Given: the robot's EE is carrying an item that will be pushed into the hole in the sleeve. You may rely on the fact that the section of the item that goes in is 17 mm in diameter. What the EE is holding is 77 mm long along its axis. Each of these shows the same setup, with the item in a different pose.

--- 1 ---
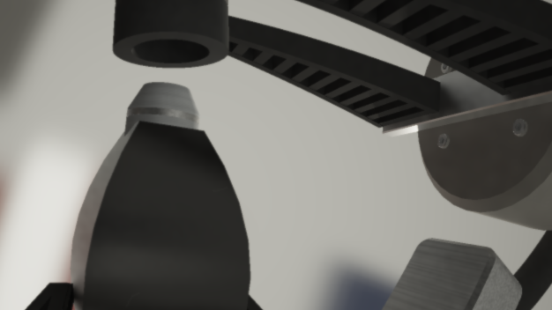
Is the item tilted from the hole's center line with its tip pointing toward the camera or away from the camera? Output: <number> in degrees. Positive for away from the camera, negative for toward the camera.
1
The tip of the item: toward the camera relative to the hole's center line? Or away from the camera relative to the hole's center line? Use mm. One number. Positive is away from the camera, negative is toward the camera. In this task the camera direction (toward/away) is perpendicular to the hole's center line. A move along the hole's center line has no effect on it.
4
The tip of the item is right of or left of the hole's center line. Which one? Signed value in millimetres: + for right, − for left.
-1
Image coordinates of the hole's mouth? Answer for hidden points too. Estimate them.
(170, 52)

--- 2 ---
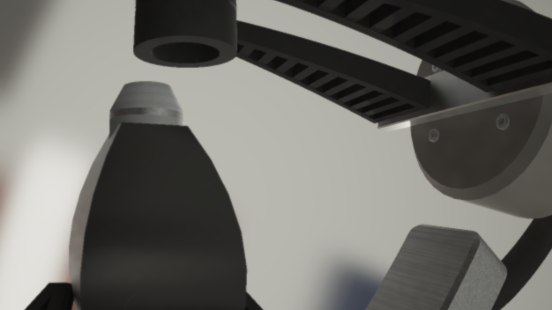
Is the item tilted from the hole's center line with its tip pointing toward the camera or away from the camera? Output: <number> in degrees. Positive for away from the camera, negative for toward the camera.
0
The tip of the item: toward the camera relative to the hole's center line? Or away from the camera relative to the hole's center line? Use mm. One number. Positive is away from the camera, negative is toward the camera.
-8
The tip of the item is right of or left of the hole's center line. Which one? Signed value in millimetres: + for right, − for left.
-9
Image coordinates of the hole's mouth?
(185, 53)

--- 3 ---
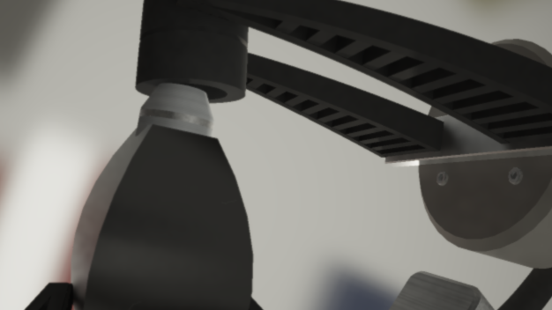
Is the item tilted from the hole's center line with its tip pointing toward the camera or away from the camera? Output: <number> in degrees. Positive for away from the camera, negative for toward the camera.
-2
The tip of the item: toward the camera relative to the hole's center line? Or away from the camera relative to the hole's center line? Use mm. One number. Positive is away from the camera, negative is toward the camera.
-6
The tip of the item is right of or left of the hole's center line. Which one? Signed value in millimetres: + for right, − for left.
-2
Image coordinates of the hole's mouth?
(190, 92)

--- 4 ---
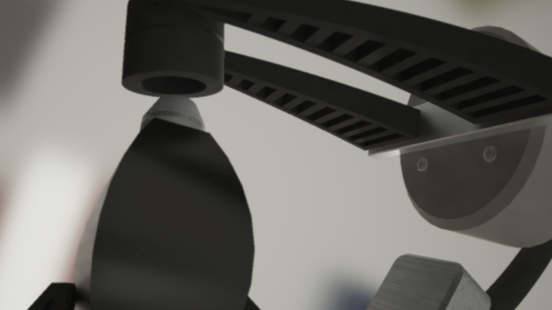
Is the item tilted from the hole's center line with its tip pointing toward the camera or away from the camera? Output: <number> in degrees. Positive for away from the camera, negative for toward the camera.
17
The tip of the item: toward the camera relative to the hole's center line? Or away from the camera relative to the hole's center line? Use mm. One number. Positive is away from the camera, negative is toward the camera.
5
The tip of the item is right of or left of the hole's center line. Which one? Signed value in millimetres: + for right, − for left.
1
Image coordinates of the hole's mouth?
(172, 86)

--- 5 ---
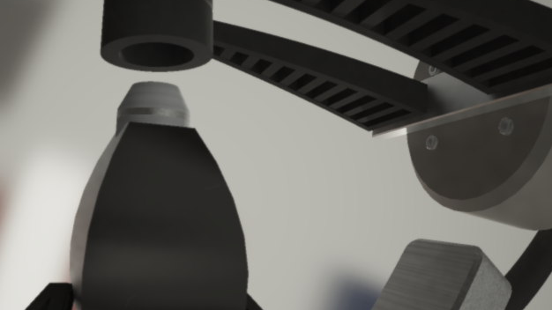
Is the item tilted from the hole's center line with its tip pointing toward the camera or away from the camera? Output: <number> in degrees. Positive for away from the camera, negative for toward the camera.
-2
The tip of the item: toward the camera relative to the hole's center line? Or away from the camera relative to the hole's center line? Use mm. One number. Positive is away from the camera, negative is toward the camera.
0
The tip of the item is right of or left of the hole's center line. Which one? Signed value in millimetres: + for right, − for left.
0
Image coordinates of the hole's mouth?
(156, 55)
